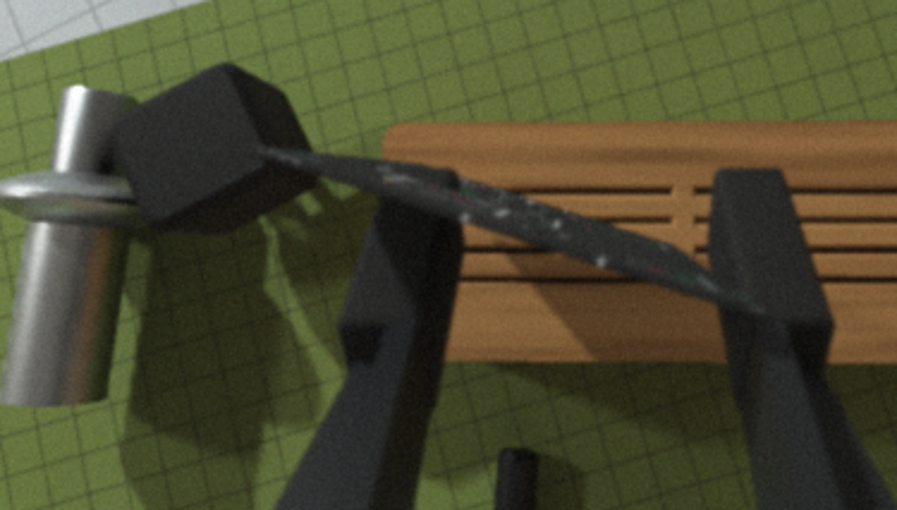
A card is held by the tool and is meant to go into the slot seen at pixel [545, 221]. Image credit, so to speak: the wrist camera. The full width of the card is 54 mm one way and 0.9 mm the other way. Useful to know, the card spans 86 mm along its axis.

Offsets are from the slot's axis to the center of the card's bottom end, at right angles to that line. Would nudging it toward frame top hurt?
Yes

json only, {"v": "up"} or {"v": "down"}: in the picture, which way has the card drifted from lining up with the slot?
{"v": "up"}

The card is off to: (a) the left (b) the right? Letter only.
b

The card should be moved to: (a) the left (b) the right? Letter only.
a

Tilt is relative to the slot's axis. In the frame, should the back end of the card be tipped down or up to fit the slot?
up

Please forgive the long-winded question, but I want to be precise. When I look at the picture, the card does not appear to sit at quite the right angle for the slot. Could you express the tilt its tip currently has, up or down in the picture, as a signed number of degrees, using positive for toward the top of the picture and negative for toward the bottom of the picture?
+6°

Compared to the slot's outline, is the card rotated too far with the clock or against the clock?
with

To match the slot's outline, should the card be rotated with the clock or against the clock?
against

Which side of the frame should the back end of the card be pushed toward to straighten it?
Left

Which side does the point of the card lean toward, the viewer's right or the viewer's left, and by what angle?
The viewer's left, 2°

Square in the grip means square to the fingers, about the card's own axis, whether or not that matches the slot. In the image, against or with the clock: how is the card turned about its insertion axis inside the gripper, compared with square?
with the clock

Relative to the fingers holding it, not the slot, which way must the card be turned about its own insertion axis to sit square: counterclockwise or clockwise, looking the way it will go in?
Counterclockwise
